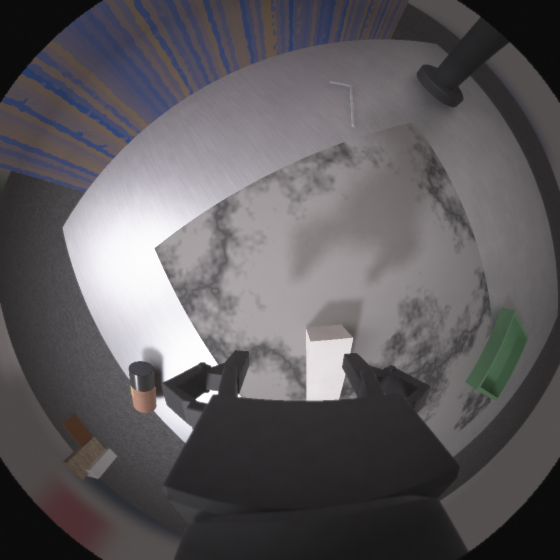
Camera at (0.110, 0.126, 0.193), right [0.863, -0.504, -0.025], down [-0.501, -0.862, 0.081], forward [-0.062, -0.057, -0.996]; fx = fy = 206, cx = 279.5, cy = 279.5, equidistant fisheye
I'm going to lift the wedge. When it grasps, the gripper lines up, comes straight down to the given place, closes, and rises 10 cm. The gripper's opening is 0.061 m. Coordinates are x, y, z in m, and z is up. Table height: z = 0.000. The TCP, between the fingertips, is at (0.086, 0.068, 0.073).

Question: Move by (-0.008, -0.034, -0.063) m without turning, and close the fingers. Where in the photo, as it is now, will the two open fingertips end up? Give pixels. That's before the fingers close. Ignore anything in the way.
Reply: (271, 360) and (333, 361)

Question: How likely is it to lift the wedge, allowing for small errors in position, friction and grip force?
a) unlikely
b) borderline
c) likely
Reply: a
